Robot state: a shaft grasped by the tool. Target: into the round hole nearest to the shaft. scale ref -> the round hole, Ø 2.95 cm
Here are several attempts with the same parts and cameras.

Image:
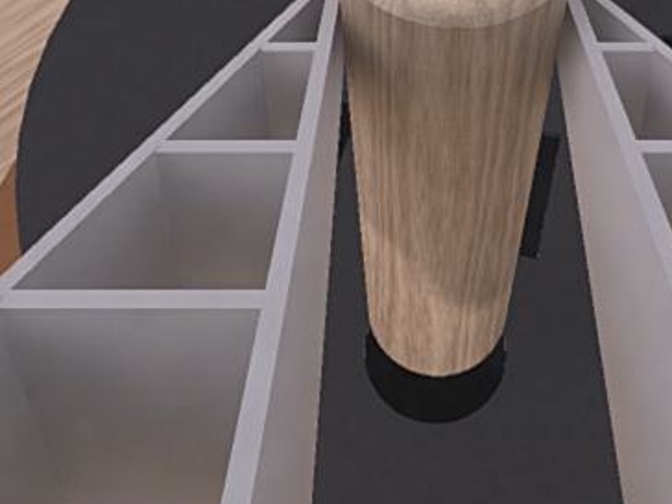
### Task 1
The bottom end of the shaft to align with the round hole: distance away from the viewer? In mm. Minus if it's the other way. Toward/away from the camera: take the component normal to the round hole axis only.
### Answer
0

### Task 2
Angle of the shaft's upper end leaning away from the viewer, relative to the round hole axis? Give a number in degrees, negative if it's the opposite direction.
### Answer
0

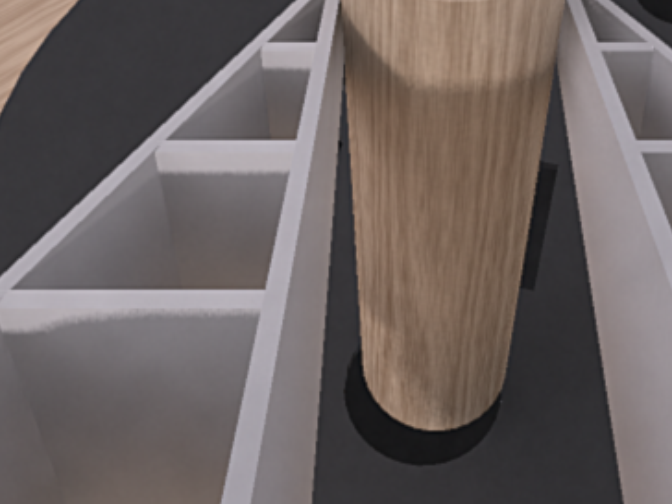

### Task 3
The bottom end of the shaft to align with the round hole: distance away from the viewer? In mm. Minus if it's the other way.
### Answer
-1

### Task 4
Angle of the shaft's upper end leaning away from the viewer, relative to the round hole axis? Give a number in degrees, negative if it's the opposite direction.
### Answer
-1

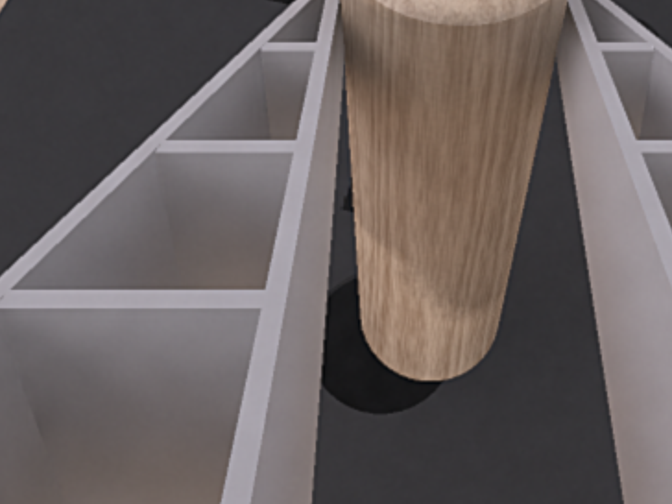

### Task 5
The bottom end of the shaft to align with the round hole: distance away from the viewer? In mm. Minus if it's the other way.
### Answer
0

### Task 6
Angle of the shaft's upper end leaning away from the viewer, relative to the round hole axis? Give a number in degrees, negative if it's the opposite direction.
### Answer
0
